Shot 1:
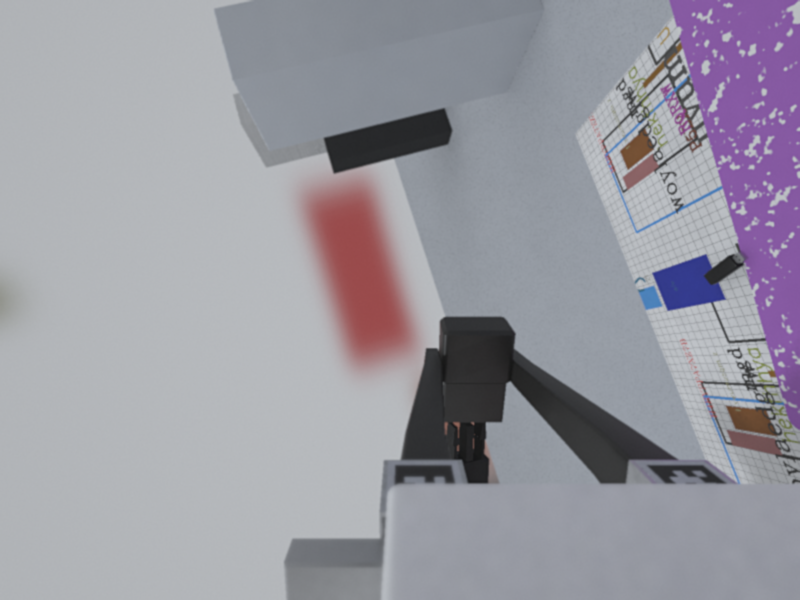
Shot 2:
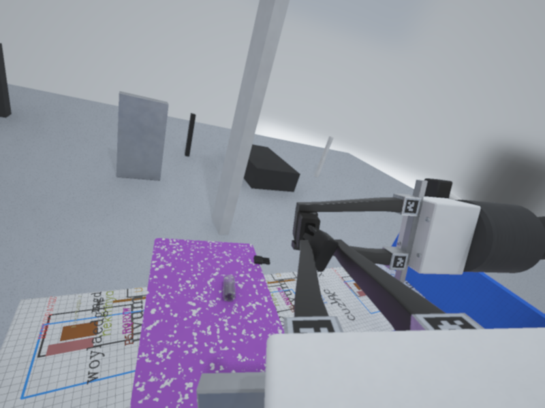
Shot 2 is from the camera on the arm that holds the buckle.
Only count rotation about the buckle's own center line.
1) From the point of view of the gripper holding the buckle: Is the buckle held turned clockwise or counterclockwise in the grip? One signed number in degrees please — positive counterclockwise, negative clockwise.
-29
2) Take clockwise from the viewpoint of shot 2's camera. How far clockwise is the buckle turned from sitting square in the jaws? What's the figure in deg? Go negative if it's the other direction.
29
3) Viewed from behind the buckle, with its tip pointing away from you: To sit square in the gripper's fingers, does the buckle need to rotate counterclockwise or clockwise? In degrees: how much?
29° counterclockwise
